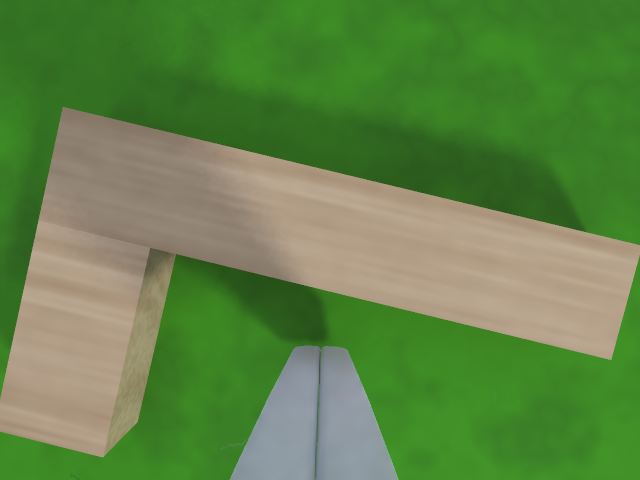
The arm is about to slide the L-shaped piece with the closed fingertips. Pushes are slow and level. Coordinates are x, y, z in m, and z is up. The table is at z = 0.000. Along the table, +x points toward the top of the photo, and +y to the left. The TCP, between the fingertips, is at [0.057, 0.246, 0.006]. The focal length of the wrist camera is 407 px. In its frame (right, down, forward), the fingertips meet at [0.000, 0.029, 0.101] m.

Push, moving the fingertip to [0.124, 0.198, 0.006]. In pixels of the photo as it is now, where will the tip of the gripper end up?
[520, 84]

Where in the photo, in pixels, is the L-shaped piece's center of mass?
[268, 259]

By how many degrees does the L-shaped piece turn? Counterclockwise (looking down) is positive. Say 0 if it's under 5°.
37

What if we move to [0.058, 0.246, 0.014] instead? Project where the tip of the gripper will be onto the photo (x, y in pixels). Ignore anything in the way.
[319, 366]
